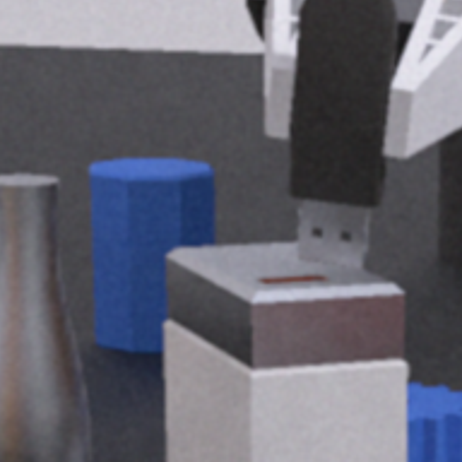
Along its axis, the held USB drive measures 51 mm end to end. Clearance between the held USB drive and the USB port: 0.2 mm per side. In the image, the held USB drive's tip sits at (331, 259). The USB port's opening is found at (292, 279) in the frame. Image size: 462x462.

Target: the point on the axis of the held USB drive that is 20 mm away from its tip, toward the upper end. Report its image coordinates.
(338, 153)
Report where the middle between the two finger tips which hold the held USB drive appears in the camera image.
(339, 113)
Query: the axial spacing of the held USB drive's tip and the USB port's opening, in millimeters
2.8
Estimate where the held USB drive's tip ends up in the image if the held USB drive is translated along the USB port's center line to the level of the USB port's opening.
(331, 275)
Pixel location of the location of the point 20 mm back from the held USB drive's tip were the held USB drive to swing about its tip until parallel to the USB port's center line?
(331, 147)
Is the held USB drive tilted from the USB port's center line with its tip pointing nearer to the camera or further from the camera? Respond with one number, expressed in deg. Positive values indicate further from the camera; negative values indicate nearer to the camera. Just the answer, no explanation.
+12.0
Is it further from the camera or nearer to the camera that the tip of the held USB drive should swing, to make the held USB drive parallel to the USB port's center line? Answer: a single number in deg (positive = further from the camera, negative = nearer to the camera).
-12.0
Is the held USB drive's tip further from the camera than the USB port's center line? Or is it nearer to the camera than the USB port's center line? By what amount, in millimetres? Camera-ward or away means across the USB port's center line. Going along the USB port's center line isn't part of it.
Unclear from this view: somewhere between 2.0 mm nearer and 9.0 mm further. A closer look or another angle would help.
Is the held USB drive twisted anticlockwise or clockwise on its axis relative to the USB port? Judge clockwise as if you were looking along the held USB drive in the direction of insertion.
clockwise
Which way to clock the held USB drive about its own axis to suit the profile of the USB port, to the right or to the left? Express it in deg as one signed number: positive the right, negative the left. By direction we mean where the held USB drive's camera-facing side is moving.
+29.8
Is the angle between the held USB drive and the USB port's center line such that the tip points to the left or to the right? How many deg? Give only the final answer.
3.6° left
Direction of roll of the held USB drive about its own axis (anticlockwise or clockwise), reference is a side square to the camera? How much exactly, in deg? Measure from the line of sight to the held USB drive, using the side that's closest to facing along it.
7.2° clockwise
